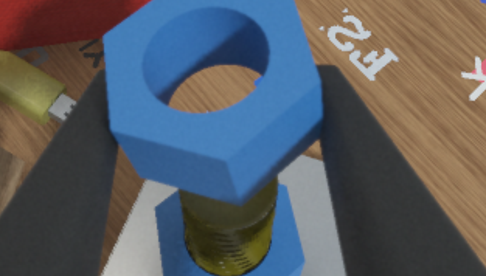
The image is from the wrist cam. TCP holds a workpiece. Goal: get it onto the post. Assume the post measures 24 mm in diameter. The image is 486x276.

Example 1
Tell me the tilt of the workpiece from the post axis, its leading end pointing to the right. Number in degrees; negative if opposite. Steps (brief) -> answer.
Leading end at (222, 111)
20 mm back along its center line: (205, 58)
If it were straight, that would be at (221, 58)
The difference has a component of 16.0 px to the left
At about 5.3 px/mm, that's 16.0 / 5.3 = 3.0 mm
Its tail end leans asin(3.0 / 20) = 9° that way, so its leading end points to the right
Final answer: 9
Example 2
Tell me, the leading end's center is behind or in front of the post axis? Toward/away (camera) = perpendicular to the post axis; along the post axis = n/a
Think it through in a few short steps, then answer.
Leading end at (222, 111), post at (228, 179)
Gap along the axis ≈ 17.3 mm
Pushed straight on, it lands at (222, 148)
Its miss has a component of 31.6 px away from the viewer
Scale that way ≈ 3.9 px/mm
Offset = 31.6 / 3.9 = 8.1 mm
Final answer: Behind
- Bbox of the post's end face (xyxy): [181, 137, 275, 225]
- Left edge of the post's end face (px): (181, 179)
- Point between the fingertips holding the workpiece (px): (217, 77)
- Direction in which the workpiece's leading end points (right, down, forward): [0.17, 0.56, 0.81]
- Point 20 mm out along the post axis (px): (228, 139)
